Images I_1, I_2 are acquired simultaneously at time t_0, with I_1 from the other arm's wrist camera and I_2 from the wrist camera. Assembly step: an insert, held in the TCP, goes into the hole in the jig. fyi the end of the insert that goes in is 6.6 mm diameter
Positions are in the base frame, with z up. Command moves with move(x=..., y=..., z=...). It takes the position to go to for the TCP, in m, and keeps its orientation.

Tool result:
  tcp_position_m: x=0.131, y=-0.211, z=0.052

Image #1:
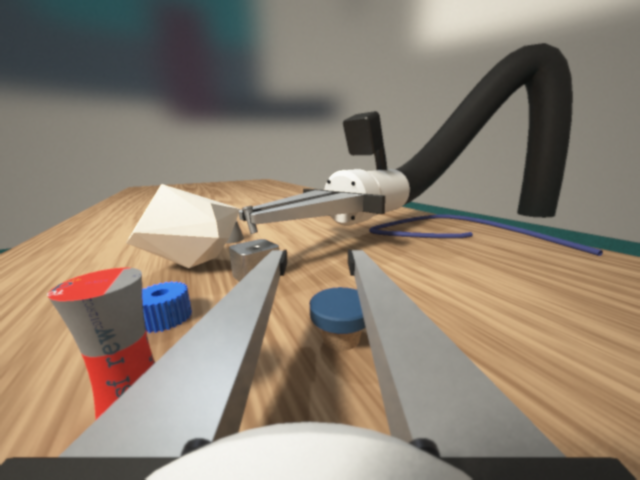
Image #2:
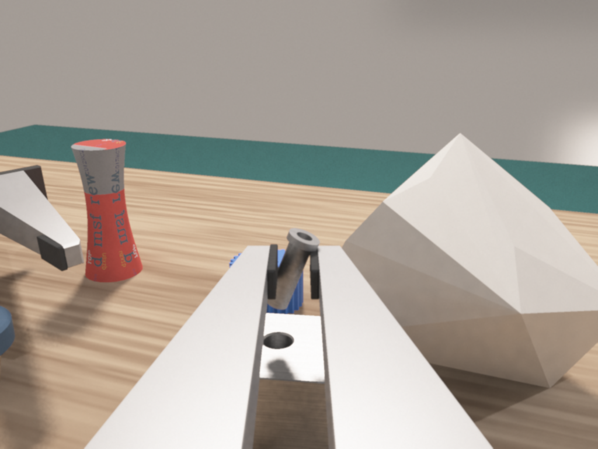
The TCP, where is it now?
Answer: x=0.131, y=-0.211, z=0.052
